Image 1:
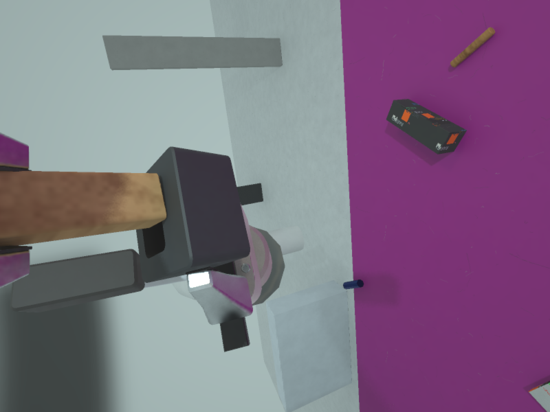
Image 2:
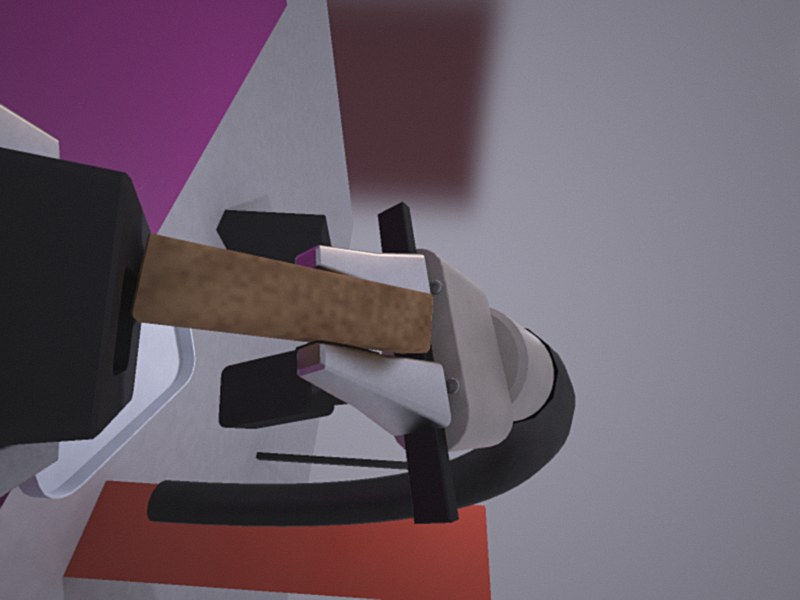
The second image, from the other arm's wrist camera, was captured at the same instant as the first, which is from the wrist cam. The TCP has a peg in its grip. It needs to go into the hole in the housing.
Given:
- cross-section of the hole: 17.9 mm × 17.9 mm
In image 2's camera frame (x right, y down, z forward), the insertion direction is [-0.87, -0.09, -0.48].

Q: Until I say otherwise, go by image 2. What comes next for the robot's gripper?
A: Tilt the peg's tail end 5 deg up in the image, pivoting on its tip. Turn it 3 deg counterclockwise, as seen from its tail end. Shift the peg 7.9 mm down in the image and 7.1 mm closer to the camera. Then guide it straight in.
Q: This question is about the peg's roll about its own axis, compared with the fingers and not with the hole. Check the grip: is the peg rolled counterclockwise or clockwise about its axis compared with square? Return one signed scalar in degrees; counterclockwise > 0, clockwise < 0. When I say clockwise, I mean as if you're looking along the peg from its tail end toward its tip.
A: +15
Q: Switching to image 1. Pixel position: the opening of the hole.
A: [152, 230]
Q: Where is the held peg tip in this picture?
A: [153, 201]
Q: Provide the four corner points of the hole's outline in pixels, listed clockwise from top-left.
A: [140, 213], [158, 197], [166, 249], [146, 259]
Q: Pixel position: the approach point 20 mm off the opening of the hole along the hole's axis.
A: [83, 235]
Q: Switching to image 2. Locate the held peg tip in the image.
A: [142, 279]
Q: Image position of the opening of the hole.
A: [126, 321]
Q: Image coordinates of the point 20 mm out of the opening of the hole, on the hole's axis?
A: [247, 327]
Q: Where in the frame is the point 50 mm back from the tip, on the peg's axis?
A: [371, 317]
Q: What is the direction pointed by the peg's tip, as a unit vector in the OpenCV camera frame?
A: [-0.86, -0.17, -0.49]
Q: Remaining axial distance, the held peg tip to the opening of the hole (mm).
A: 0.9 mm
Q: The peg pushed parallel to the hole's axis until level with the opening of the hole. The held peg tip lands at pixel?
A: [136, 279]
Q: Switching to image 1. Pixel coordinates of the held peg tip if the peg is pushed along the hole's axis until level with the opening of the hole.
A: [155, 201]
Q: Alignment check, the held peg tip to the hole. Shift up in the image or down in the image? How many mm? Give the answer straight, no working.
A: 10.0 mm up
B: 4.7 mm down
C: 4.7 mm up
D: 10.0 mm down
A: D
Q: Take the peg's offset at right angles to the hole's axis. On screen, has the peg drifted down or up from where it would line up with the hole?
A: Up
